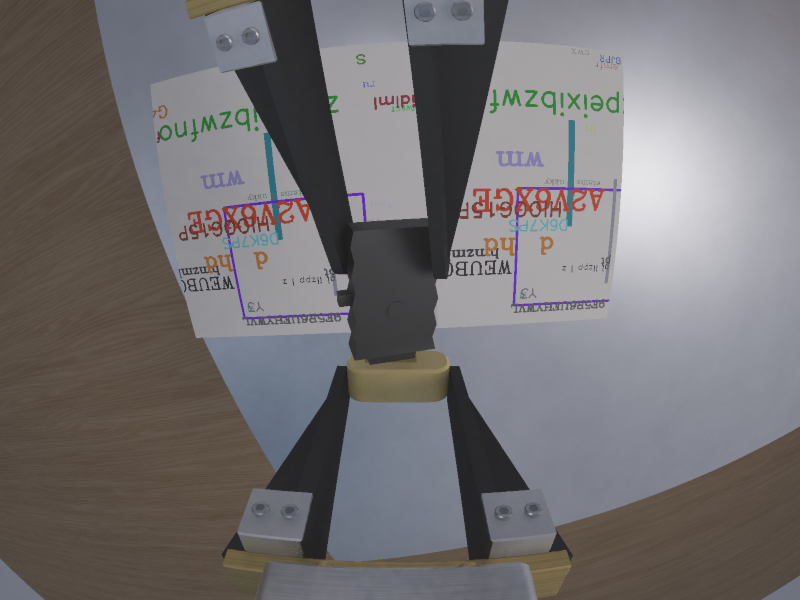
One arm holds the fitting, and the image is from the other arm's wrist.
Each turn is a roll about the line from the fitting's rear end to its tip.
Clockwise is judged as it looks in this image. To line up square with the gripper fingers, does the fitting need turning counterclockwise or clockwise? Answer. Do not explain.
Clockwise
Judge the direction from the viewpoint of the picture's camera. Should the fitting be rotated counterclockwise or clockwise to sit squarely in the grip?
Clockwise
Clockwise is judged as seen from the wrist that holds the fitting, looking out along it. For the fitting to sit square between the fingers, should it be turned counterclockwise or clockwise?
Clockwise
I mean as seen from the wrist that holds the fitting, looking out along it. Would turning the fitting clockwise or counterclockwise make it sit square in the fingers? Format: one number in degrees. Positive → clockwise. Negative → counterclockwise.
29
